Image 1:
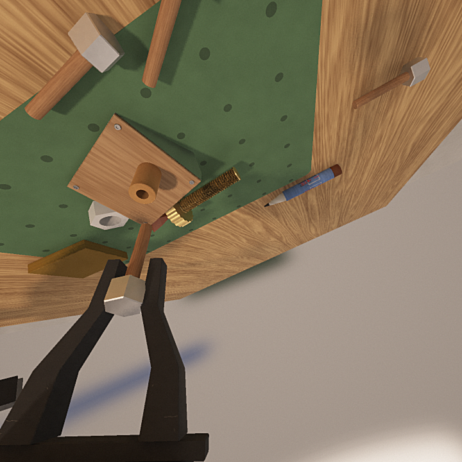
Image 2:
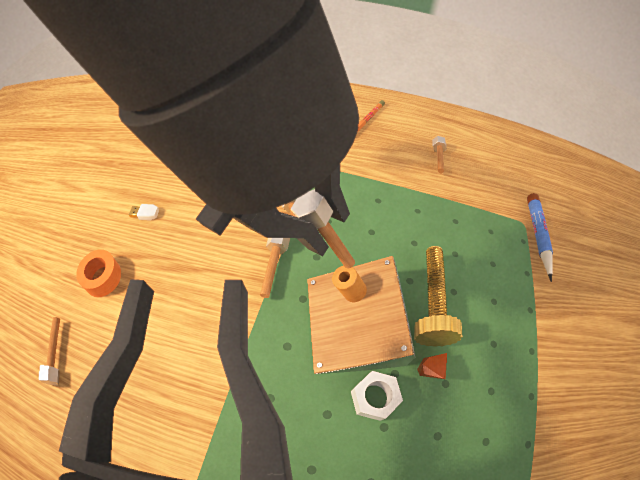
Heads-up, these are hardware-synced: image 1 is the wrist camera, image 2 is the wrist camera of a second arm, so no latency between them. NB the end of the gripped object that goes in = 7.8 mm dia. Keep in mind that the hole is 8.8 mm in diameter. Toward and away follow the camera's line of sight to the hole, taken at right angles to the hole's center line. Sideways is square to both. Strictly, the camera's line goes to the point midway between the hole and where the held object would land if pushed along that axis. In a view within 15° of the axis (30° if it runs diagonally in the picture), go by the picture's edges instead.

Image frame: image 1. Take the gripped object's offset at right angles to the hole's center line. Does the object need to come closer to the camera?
Yes.
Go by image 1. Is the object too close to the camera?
No.
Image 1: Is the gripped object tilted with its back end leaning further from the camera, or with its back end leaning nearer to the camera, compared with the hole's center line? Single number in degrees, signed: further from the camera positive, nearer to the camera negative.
-7
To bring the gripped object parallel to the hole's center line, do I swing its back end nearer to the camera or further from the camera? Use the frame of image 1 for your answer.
further
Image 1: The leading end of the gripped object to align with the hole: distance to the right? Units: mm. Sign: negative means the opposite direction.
-8.7
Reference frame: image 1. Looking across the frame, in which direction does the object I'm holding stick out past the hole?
To the right.
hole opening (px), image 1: (142, 194)
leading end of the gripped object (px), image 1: (146, 227)
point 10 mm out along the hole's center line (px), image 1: (139, 203)
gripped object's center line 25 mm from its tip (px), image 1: (139, 253)
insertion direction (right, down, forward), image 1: [-0.06, -0.75, 0.65]
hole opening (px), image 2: (344, 276)
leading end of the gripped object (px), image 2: (349, 263)
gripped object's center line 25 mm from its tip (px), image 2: (334, 241)
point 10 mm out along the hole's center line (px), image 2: (339, 270)
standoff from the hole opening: 22.8 mm
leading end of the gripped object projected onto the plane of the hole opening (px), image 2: (359, 277)
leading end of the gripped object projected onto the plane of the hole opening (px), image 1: (152, 205)
